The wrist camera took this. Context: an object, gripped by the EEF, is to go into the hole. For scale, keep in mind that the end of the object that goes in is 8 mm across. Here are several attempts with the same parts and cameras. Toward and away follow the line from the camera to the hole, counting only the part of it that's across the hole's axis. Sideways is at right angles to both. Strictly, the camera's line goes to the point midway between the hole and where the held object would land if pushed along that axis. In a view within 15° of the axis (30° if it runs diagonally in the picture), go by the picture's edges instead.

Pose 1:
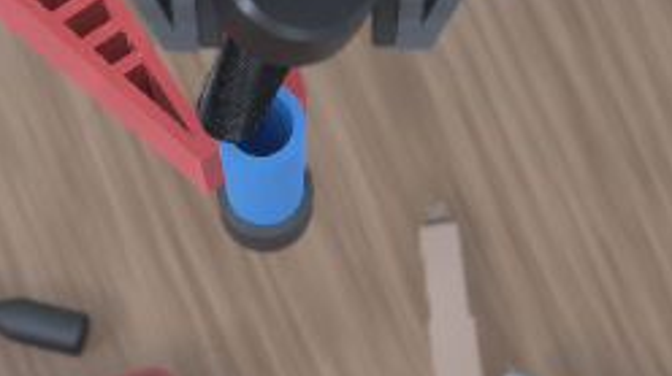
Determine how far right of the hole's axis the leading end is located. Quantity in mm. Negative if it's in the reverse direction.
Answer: -4

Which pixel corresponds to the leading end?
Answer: [228, 112]

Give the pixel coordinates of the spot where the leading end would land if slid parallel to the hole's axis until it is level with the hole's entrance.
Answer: [230, 130]

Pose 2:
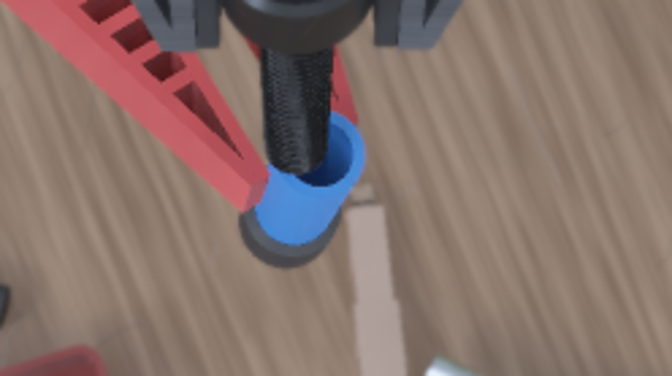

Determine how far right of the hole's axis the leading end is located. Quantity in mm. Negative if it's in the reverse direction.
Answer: -3

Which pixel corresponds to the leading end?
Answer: [295, 145]

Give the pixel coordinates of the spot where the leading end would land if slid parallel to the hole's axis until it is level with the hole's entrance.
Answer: [292, 153]

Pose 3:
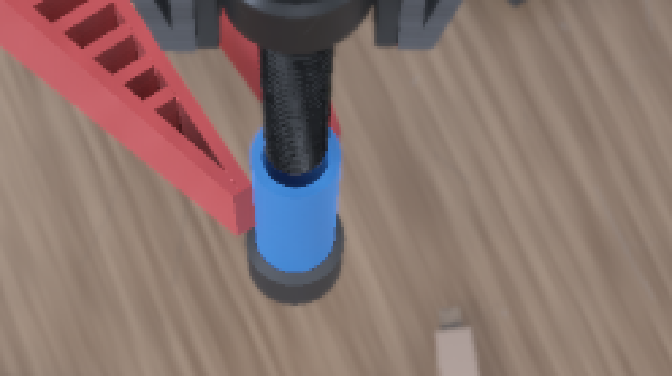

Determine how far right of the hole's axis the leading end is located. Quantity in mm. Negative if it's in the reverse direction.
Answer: 0

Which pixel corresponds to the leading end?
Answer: [295, 145]

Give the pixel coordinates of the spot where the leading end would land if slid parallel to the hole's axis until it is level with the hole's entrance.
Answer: [295, 155]

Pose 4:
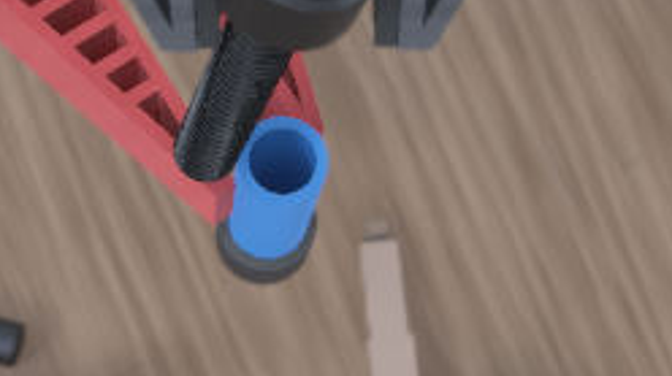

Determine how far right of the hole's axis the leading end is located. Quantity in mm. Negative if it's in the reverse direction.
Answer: -10

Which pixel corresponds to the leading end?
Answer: [204, 154]

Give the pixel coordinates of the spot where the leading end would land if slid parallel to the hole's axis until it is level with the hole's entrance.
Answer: [203, 159]

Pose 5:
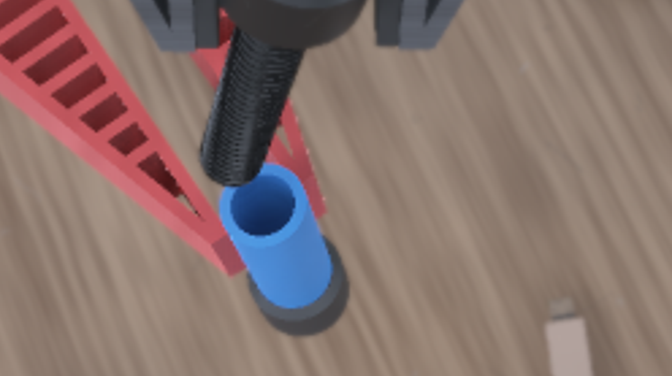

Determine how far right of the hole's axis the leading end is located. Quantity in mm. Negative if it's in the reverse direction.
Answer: -1

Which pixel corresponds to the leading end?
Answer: [230, 159]

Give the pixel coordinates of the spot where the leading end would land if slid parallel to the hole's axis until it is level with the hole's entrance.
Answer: [245, 189]

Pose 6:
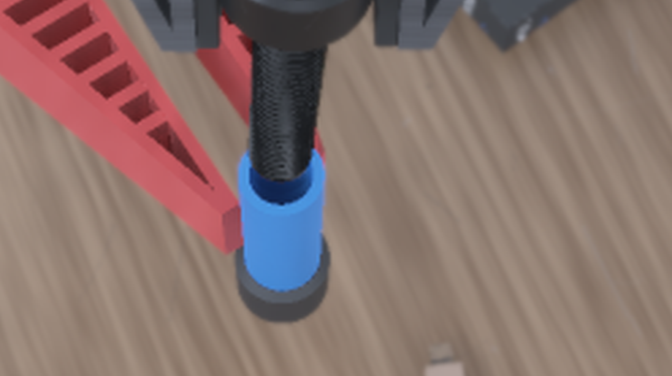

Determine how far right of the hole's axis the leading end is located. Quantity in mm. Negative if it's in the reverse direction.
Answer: 0

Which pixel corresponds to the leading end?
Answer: [280, 153]

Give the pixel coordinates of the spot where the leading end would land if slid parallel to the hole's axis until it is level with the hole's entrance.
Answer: [280, 190]

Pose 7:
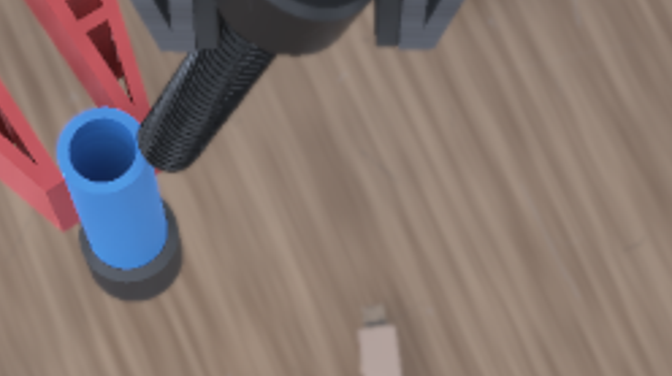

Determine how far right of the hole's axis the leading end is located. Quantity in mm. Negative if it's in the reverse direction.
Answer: 8

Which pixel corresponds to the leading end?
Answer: [167, 143]

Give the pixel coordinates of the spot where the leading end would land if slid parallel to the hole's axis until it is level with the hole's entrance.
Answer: [168, 148]

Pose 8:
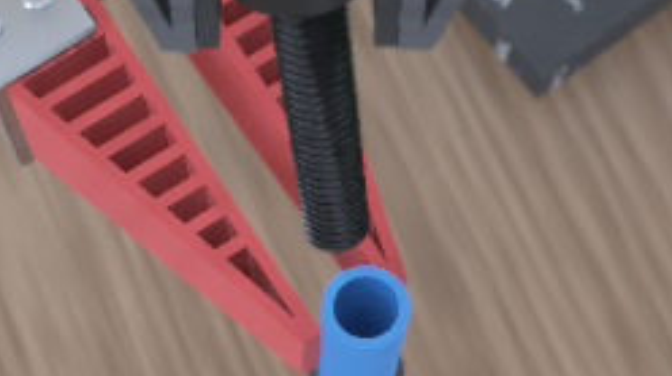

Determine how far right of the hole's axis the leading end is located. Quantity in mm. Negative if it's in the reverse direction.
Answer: -5

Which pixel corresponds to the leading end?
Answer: [337, 228]

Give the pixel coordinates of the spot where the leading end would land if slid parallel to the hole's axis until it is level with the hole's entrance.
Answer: [333, 271]
